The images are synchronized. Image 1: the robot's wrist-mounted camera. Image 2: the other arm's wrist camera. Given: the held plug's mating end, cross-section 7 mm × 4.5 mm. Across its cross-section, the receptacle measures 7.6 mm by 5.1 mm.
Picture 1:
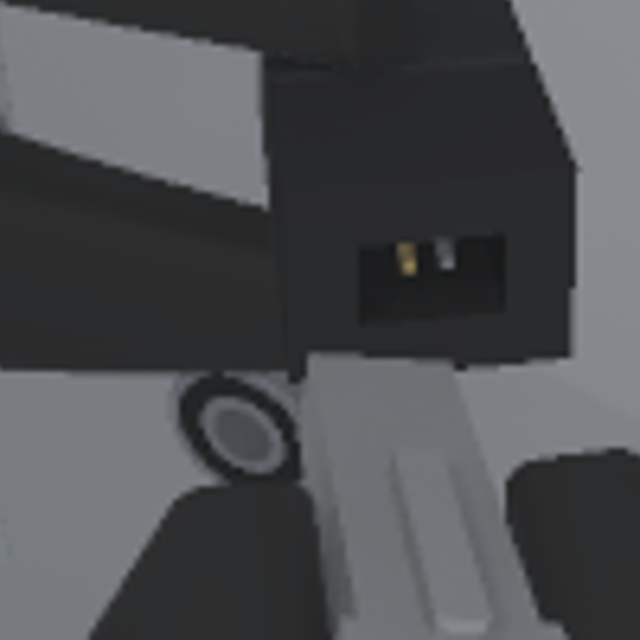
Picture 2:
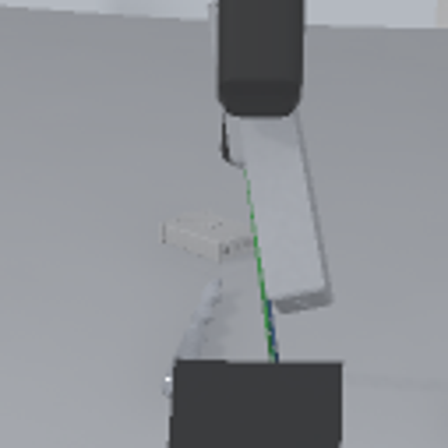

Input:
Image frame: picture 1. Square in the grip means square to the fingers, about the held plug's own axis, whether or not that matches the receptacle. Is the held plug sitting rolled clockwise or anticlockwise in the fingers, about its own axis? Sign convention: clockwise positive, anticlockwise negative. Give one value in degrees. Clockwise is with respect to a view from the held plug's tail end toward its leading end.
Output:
9.9

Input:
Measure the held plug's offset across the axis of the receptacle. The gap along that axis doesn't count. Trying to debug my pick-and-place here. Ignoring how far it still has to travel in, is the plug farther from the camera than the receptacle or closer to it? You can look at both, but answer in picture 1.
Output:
Farther

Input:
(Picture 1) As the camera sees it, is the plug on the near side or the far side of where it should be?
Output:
the far side

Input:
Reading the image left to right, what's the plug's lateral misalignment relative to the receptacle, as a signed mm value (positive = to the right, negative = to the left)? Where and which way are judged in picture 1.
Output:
-4.0 mm

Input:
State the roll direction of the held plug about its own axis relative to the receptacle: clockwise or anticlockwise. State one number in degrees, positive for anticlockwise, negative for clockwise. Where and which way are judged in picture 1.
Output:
-9.9

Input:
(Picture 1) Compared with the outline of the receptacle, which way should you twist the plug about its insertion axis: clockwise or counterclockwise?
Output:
Twist it counterclockwise.

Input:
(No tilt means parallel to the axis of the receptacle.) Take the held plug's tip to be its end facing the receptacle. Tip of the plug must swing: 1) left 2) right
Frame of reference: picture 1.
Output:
2

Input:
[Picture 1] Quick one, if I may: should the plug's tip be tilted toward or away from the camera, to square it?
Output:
Toward
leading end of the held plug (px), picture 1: (373, 394)
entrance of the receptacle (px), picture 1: (431, 280)
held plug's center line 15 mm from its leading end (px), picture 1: (408, 538)
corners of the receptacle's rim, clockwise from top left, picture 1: (357, 247), (505, 233), (504, 311), (358, 325)
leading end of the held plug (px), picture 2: (302, 303)
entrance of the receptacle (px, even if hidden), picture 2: (257, 374)
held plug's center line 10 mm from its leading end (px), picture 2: (282, 187)
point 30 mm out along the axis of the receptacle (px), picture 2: (268, 45)
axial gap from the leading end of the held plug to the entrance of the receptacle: 5.4 mm
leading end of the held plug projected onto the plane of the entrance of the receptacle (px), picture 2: (300, 369)
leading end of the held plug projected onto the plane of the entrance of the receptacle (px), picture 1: (363, 335)
